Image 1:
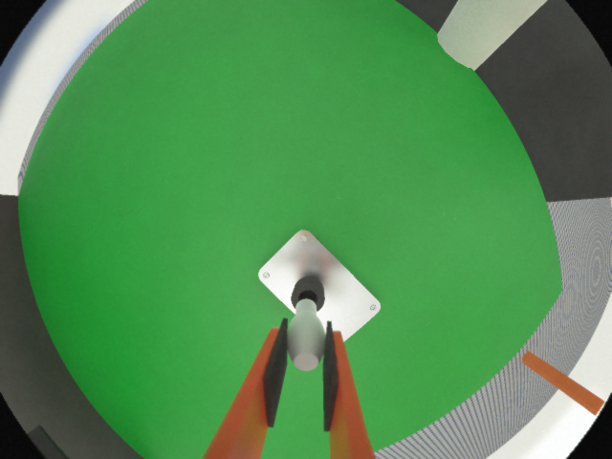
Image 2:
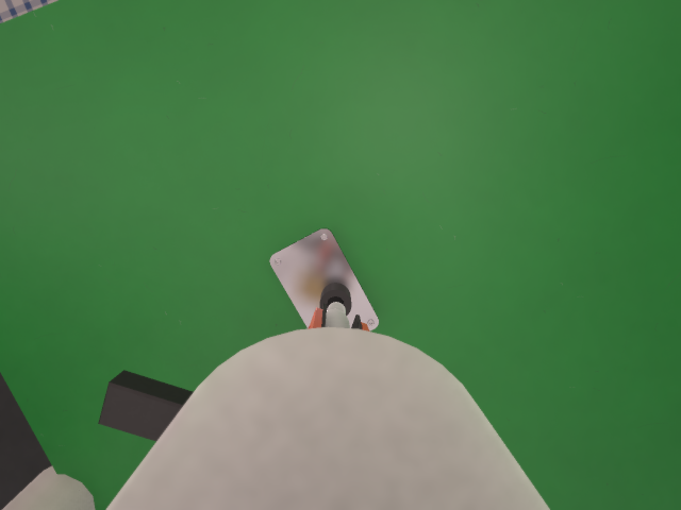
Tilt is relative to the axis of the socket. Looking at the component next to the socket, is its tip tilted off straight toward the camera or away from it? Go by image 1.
Its tip is tilted off toward the camera.
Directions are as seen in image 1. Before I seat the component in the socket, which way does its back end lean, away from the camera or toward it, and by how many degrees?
Away from the camera, by 3 degrees.
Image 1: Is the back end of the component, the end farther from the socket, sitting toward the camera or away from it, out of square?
Away from it
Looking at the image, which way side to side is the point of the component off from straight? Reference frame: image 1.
Left
